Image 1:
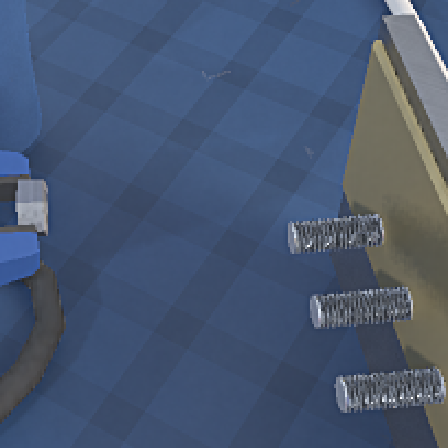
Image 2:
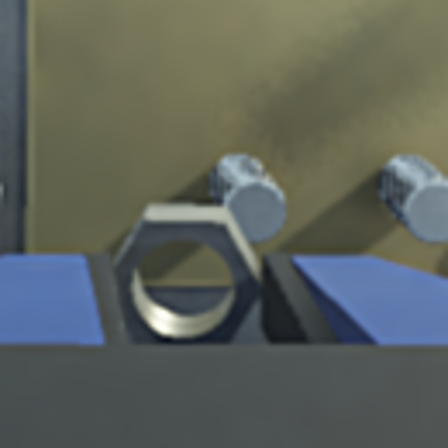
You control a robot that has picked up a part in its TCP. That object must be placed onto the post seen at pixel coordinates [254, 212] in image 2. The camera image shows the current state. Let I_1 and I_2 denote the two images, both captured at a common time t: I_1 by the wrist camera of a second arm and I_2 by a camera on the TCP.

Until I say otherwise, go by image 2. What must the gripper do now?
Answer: Tilt the part's tail end 7° to the right and 3° toward the top of the picture, pivoting on its leading end. Move the part 9.5 mm to the right and 3.4 mm toward the bottom of the picture. Then guide it straight on.

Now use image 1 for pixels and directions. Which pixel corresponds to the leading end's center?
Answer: [46, 208]

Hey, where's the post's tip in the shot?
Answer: [291, 238]

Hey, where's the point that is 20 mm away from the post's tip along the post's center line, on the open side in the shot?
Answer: [182, 247]

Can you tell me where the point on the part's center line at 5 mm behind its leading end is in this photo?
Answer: [19, 208]

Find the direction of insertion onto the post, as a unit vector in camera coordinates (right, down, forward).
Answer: [1.00, -0.09, 0.03]

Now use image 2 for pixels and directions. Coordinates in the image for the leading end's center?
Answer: [186, 270]

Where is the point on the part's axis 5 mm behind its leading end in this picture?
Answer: [183, 287]

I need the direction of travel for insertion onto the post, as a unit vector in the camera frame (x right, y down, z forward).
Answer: [0.01, -0.19, 0.98]

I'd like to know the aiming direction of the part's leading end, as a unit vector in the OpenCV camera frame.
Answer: [0.12, -0.24, 0.96]

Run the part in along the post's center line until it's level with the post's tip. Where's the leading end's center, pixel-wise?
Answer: [152, 175]

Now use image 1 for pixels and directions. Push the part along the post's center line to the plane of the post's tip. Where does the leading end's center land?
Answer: [280, 187]
